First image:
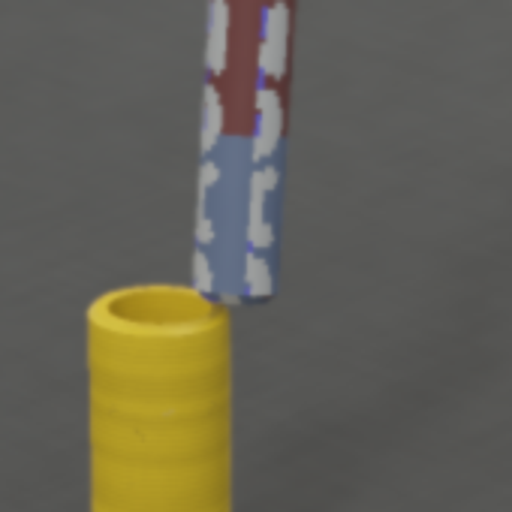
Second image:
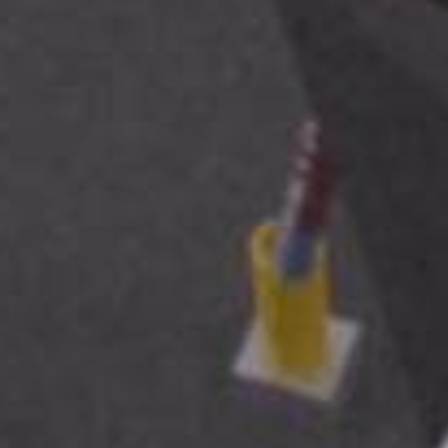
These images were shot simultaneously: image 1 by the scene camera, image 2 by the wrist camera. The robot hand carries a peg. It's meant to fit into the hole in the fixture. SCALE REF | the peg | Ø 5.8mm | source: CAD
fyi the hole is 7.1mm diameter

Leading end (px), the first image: (234, 300)
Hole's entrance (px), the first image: (159, 307)
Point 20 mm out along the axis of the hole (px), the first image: (155, 18)
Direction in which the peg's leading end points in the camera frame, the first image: [-0.07, 0.97, 0.23]
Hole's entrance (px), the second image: (286, 243)
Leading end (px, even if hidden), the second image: (289, 269)
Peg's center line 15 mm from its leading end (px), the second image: (308, 196)
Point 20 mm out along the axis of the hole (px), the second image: (277, 139)
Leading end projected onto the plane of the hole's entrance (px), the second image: (290, 272)
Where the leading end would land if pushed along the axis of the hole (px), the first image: (234, 309)
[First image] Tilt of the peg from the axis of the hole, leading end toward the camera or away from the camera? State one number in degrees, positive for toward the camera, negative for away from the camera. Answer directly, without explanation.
12
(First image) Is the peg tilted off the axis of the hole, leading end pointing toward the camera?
Yes
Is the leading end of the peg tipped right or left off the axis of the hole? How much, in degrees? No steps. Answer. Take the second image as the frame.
12 degrees left
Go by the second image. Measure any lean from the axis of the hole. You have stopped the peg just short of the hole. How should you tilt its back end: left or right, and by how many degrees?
Left, 12°
